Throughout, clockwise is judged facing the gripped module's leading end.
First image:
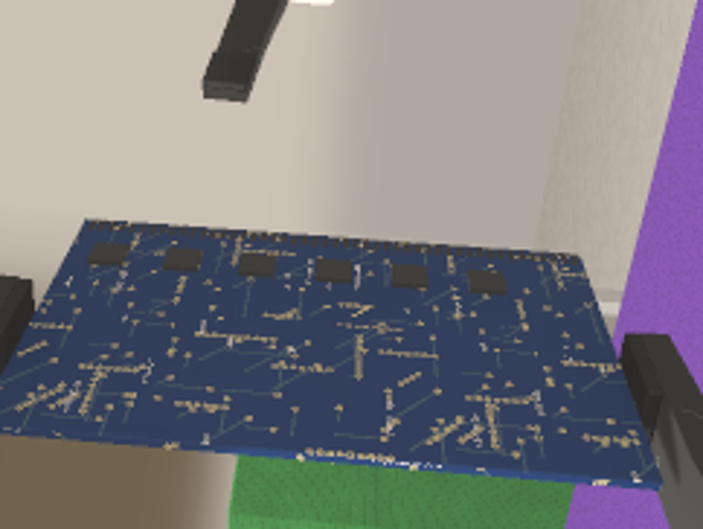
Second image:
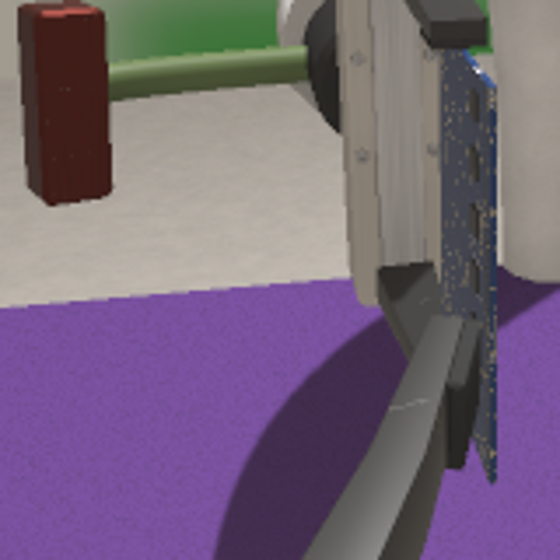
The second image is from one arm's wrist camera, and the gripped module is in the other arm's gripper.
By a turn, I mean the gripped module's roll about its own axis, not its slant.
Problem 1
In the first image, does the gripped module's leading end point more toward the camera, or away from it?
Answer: Away

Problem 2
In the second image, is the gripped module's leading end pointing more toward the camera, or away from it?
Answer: Toward

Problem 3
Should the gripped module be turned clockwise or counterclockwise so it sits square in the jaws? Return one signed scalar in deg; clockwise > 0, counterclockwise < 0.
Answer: -0.8
